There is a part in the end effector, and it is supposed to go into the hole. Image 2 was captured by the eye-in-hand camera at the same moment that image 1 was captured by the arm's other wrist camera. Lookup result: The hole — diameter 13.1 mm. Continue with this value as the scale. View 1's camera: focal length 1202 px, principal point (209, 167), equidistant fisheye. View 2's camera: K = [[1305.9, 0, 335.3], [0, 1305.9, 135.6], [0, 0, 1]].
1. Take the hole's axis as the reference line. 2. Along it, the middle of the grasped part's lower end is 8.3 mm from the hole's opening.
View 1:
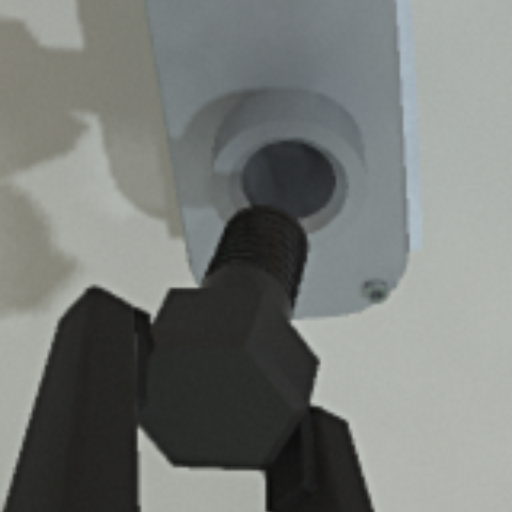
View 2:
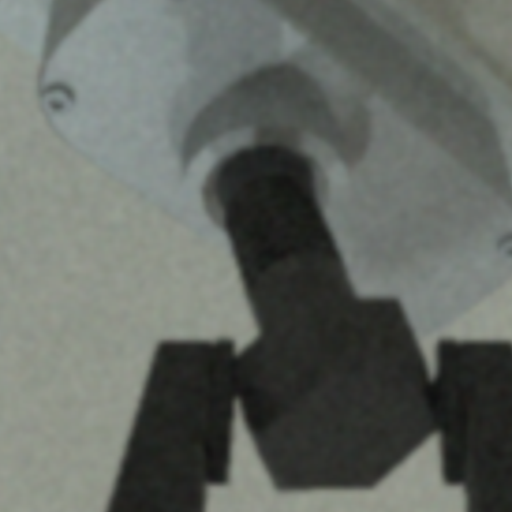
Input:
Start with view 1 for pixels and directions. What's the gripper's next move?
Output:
Swing the part's rear end 8 degrees right and 6 degrees away from the camera, pivoting on its tip. Shift the part 2.7 mm right and 3.2 mm towards the camera. Then slide it straight in.
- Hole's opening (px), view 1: (288, 188)
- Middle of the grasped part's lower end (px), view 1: (266, 242)
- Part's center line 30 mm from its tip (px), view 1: (221, 372)
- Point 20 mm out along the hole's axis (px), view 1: (285, 277)
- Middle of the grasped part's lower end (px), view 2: (269, 208)
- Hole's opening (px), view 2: (266, 194)
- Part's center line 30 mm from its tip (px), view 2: (333, 383)
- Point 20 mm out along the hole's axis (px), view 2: (273, 299)
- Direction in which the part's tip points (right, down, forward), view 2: [-0.26, -0.56, 0.79]
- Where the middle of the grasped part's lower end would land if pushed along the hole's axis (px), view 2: (266, 167)
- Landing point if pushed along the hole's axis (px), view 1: (267, 207)
